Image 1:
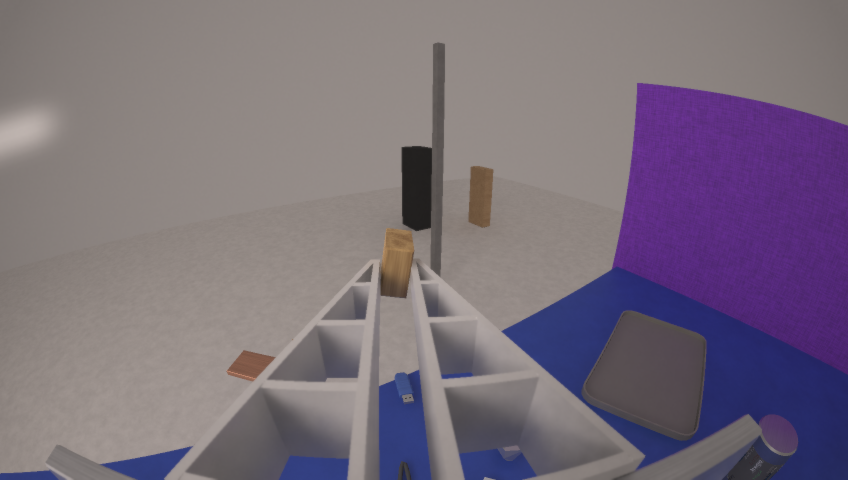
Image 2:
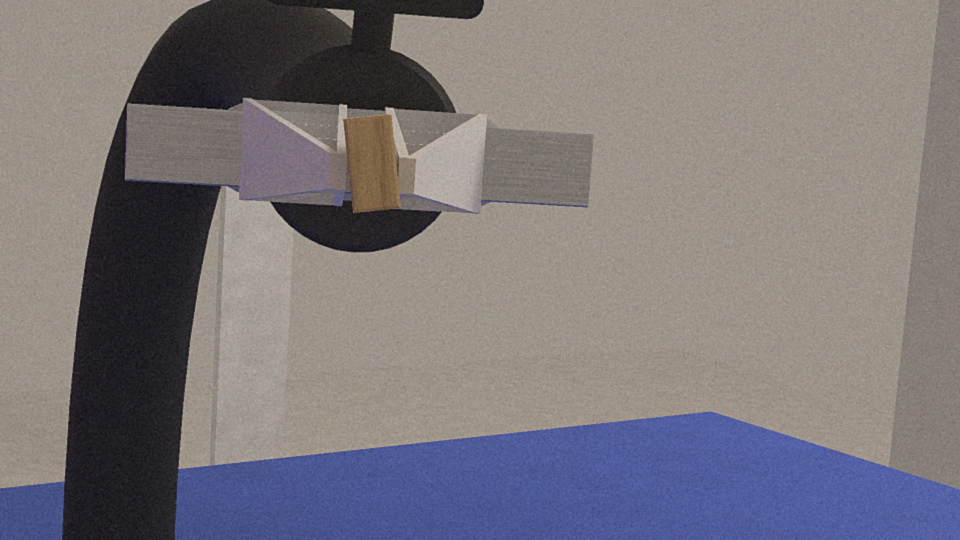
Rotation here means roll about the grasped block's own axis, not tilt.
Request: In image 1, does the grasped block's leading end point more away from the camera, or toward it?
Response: Away
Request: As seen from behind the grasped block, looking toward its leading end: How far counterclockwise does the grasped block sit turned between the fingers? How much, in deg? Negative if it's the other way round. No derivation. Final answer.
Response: -9.1
